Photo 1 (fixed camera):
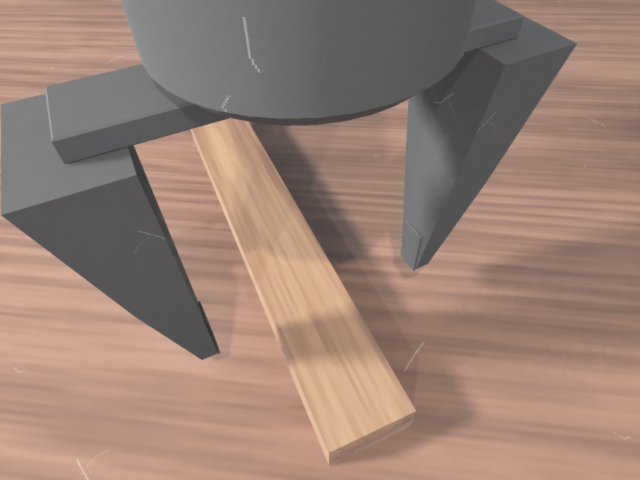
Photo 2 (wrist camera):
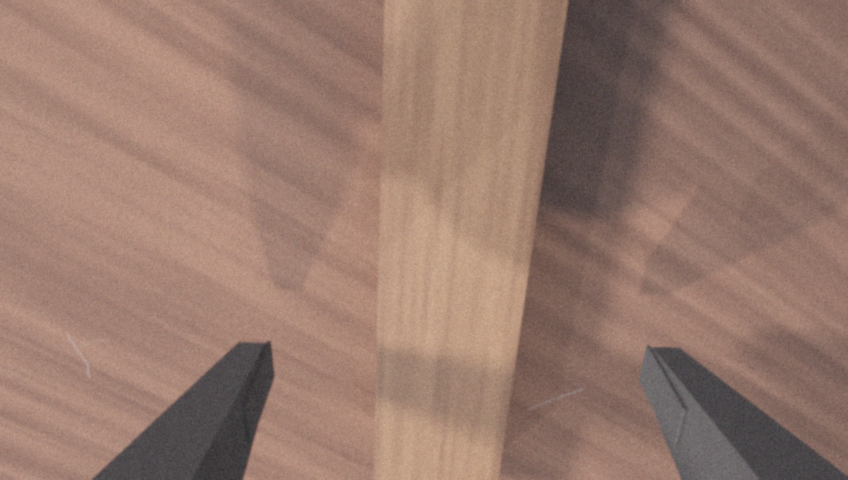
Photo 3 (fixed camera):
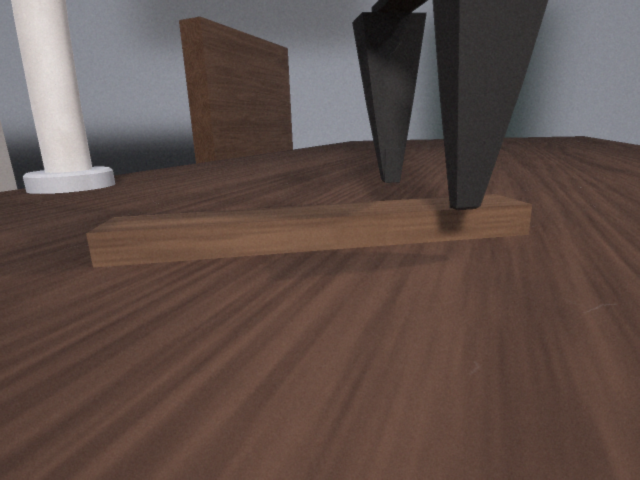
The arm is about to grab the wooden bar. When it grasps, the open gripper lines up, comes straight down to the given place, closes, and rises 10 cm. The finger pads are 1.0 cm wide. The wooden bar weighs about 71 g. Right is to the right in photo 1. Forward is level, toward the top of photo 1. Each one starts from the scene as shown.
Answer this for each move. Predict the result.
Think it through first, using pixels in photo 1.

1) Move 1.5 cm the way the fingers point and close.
Open fingertips: (224, 360) and (402, 283)
Their height above the table: 0.7 cm
Way in: clear.
The fingers overlap it by 0.9 cm from their tips.
Width at the pads: 3.3 cm
Once gripped, the pads press on it head-on.
Weight: about 71 g
Center of mass: (270, 233), 5.5 cm horizontally from the middle of where it's gripped
The pads can hold that.
Answer: It's held firmly, and lifts cleanly.

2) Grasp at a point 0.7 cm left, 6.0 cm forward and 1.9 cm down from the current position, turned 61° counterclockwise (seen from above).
Open fingertips: (297, 290) and (311, 171)
Their height above the table: 0.4 cm
Way in: a finger hits the wooden bar at (307, 276).
Answer: A finger hits the wooden bar on the way in.

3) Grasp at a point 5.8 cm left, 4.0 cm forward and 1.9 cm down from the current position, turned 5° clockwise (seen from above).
Open fingertips: (114, 281) and (283, 232)
Their height above the table: 0.3 cm
Way in: a finger hits the wooden bar at (280, 209).
Answer: A finger hits the wooden bar on the way in.

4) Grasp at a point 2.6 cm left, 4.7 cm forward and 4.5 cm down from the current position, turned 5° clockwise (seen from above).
Open fingertips: (197, 297) and (344, 252)
Their height above the table: -2.2 cm
Way in: a finger hits the table at (349, 232).
Answer: A finger hits the table on the way in.
